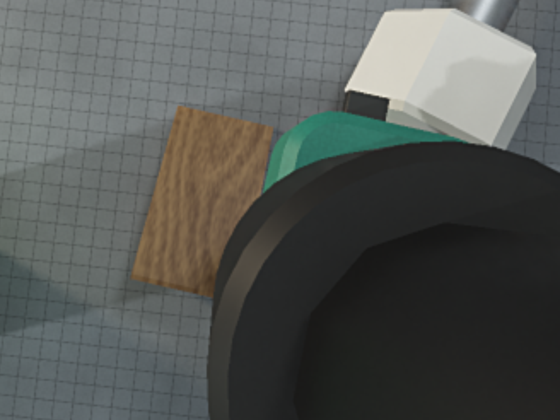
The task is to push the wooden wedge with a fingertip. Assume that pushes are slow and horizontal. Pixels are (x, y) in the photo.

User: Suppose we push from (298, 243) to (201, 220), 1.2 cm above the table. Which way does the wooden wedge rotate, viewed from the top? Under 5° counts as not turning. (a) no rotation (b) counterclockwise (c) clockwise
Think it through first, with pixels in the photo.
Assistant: In the photo, it goes mostly left.
The center of mass is at (201, 220).
The push's line passes through the center of mass.
Pushing left, through the center of mass, slides it with almost no turn.
Answer: a
